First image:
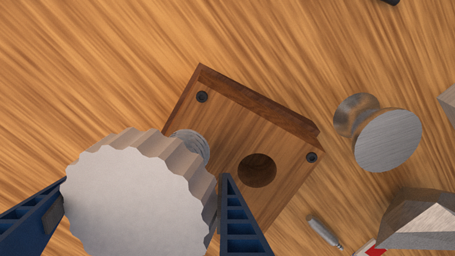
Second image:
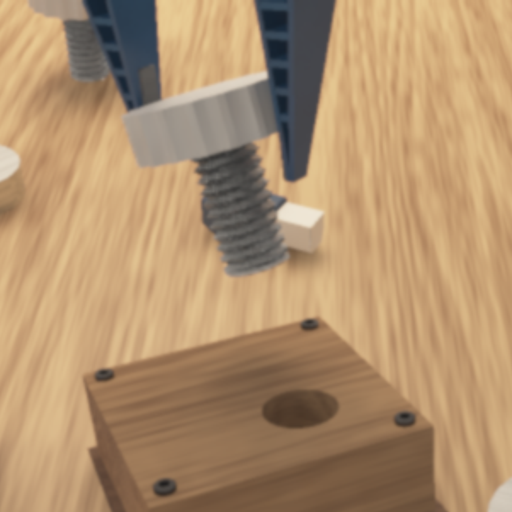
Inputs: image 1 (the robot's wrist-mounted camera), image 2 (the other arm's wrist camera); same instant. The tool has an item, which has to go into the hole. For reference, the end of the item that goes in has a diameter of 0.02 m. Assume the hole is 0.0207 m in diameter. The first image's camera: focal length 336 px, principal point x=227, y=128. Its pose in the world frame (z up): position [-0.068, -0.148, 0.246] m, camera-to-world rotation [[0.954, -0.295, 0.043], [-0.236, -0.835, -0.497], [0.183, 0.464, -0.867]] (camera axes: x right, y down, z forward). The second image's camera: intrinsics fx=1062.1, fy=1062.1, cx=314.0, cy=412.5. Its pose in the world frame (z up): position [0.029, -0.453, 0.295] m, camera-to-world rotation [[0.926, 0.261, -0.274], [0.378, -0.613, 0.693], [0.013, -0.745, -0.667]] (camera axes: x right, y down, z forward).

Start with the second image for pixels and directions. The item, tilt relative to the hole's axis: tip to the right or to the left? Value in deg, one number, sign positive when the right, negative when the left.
10

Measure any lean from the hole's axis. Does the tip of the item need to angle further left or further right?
Further left

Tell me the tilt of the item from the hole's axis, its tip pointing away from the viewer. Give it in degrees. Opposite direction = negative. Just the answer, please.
-9

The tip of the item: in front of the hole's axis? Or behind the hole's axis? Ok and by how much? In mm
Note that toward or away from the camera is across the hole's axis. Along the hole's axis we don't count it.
behind, 40 mm

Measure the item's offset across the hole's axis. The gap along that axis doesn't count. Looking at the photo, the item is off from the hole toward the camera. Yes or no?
No

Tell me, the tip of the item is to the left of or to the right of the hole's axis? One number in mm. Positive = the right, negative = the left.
-8
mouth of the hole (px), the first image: x=257, y=170
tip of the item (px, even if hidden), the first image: x=189, y=149
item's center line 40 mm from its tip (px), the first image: x=146, y=201
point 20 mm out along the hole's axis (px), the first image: x=260, y=191
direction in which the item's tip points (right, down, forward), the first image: [0.24, -0.36, 0.90]
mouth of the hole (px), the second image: x=300, y=408
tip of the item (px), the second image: x=257, y=266
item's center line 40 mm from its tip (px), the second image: x=217, y=127
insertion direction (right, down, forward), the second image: [0.07, 0.86, 0.51]
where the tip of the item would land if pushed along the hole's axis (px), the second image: x=266, y=344
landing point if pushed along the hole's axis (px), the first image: x=194, y=127

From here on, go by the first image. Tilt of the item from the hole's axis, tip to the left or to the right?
right
